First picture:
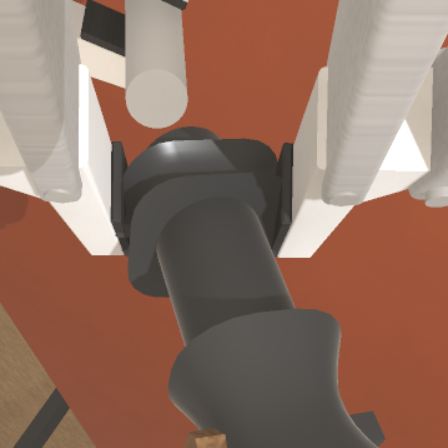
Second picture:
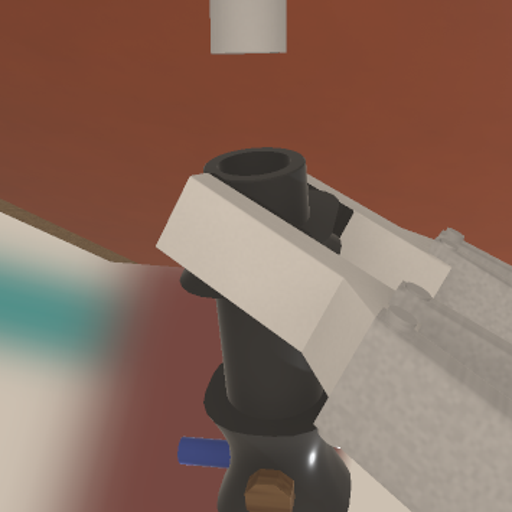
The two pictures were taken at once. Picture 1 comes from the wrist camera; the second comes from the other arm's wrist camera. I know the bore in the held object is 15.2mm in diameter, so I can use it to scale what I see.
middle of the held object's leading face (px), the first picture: [182, 169]
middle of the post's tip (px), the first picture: [156, 100]
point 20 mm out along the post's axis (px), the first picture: [159, 158]
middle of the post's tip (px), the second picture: [248, 53]
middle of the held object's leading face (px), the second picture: [254, 162]
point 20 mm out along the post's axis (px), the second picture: [250, 155]
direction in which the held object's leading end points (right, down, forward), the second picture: [-0.09, -0.95, -0.29]
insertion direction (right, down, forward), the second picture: [-0.02, -0.99, -0.11]
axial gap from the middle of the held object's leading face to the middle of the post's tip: 22 mm
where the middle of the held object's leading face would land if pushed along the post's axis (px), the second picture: [252, 53]
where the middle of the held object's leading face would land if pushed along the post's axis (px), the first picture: [178, 104]
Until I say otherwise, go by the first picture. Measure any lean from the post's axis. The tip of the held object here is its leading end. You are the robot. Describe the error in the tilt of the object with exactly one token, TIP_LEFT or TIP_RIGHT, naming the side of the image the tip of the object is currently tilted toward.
TIP_LEFT
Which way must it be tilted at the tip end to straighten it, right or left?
right
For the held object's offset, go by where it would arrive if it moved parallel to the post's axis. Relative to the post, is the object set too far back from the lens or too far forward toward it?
Too far back from the lens, 1 mm.
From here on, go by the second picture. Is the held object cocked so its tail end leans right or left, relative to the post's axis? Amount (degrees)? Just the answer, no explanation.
4° right
